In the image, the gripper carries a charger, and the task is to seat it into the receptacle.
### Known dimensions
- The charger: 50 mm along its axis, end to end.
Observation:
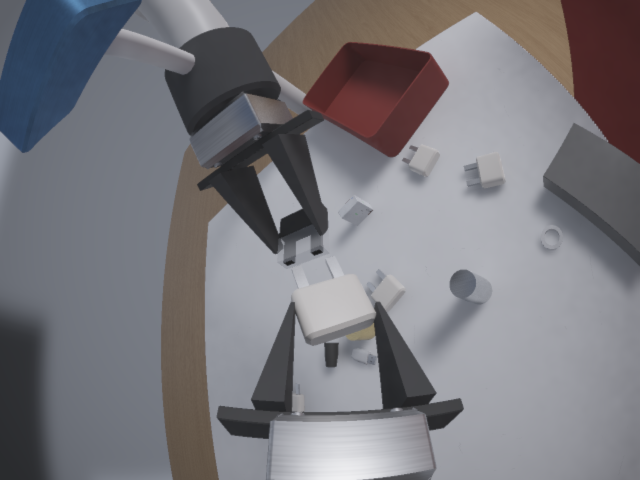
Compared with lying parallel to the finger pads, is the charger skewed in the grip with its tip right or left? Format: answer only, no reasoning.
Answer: Left
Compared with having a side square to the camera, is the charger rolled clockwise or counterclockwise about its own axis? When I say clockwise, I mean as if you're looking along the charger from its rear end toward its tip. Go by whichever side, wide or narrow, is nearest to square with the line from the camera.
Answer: Clockwise
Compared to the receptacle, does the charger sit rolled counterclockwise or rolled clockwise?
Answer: Clockwise
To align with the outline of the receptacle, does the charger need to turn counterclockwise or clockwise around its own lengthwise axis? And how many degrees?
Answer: Counterclockwise, 34°
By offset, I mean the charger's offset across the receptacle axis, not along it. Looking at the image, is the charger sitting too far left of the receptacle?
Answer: No
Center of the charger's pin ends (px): (313, 262)
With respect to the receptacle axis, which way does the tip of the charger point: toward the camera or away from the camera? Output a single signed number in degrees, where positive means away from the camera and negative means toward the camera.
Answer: 5
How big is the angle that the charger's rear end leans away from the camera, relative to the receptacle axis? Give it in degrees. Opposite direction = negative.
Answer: -5
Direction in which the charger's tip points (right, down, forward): [-0.33, -0.70, 0.63]
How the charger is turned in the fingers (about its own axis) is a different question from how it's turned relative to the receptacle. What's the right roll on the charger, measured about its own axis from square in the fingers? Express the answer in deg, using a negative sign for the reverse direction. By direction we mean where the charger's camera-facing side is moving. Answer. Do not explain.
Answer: -1
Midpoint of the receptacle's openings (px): (302, 258)
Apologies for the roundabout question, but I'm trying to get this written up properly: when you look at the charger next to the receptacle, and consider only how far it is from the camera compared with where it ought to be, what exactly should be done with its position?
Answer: Move it farther from the camera
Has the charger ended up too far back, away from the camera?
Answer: No
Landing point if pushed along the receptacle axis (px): (313, 253)
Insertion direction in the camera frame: [-0.02, -0.80, 0.60]
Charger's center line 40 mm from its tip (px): (336, 317)
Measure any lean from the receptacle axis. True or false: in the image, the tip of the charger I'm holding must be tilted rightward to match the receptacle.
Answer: True
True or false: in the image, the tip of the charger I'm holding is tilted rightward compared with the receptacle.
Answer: False
